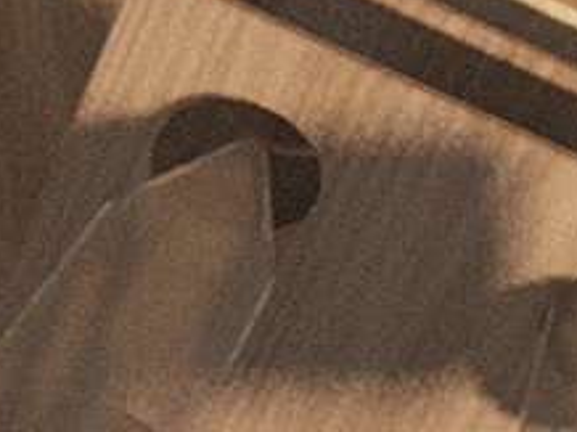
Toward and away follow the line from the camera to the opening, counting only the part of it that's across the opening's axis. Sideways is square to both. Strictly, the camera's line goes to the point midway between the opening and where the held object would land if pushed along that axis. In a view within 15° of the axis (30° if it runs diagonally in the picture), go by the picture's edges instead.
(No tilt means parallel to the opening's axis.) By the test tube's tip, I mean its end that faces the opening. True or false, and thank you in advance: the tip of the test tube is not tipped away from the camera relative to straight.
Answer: True
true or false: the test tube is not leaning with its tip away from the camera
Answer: true
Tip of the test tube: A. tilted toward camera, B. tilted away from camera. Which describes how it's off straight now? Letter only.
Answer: A
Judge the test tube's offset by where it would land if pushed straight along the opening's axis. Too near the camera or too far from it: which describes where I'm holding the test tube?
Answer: Too near the camera.
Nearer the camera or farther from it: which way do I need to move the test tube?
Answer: Farther from it.
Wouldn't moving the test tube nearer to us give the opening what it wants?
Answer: No
